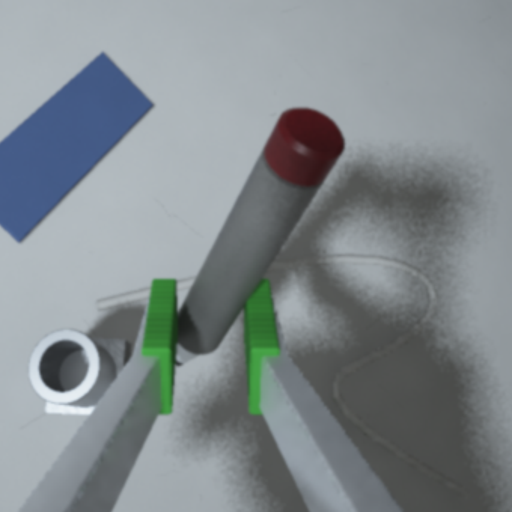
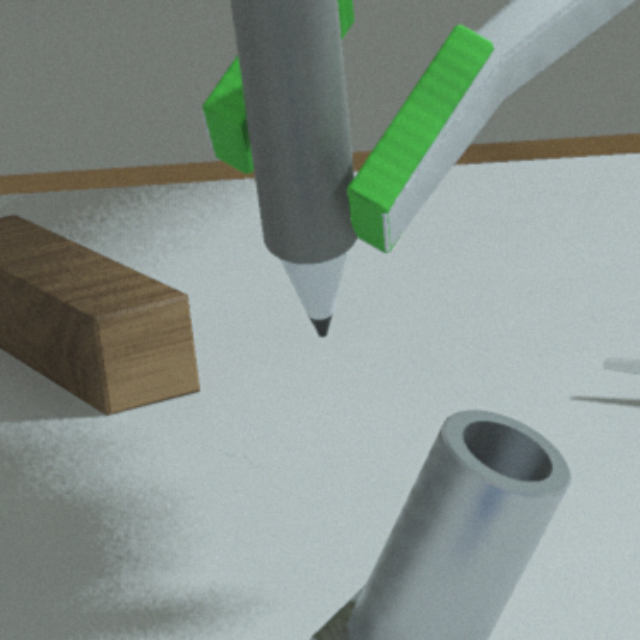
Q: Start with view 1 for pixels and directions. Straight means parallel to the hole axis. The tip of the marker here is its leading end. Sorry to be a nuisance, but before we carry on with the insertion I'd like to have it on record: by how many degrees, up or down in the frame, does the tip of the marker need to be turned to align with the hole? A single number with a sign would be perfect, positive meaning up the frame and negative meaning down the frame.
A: +22°

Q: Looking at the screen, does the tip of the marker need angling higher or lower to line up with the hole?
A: Higher

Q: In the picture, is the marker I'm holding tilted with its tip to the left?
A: Yes

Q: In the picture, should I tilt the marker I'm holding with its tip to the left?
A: No

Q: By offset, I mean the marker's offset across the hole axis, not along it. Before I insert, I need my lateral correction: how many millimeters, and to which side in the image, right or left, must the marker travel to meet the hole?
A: 31.5 mm, left
